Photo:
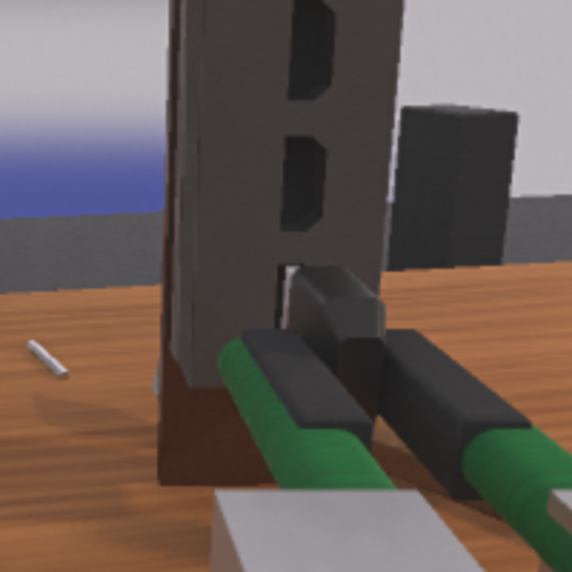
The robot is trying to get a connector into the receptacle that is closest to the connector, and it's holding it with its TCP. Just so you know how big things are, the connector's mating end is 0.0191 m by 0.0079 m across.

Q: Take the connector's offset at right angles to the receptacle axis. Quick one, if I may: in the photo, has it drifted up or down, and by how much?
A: Up, 5.1 mm

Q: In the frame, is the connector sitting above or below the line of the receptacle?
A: Above

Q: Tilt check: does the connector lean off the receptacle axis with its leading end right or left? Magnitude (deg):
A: 0 degrees

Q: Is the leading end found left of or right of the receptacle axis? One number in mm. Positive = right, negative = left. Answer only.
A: -4.6

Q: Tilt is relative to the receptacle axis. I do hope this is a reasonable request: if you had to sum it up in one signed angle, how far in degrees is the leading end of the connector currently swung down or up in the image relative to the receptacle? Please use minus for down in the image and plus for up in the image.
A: +2°

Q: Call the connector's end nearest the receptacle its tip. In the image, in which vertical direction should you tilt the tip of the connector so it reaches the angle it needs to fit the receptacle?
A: Down

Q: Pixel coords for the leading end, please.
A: x=303, y=316

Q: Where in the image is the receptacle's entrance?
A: x=295, y=309

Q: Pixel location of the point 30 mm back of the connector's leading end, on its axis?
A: x=350, y=375

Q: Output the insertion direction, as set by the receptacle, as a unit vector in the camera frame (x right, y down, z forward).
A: [0.00, -0.26, 0.97]

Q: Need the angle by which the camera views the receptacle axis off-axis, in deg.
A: 21 degrees

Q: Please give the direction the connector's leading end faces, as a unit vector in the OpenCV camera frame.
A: [0.00, -0.30, 0.95]

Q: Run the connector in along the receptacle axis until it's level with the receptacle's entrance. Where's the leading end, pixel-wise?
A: x=275, y=286
